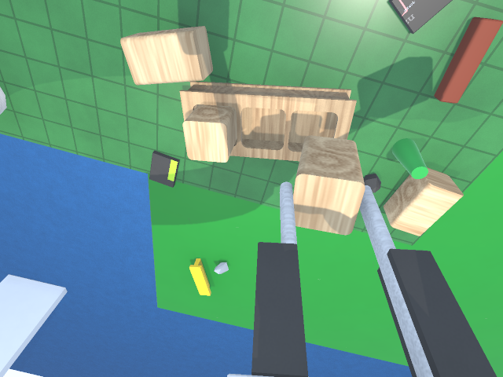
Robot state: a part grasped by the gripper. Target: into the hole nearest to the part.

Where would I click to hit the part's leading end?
[326, 160]

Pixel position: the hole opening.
[311, 133]

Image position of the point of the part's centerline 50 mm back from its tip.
[324, 198]

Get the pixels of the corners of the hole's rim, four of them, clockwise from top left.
[291, 110], [339, 112], [330, 154], [287, 151]

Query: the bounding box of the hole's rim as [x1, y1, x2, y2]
[287, 110, 339, 154]

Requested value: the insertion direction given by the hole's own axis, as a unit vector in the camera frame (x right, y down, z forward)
[0.14, -0.60, 0.79]

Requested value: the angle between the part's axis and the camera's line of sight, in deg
24.8°

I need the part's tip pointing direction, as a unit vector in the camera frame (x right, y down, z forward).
[0.25, -0.51, 0.83]

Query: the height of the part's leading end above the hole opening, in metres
0.0452 m

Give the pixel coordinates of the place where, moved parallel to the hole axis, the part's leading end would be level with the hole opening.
[321, 133]

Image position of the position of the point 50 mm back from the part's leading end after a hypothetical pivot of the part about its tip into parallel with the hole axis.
[333, 206]

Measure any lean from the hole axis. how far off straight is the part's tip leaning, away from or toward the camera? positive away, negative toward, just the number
+6.8°

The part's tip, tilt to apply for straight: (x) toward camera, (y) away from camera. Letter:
x
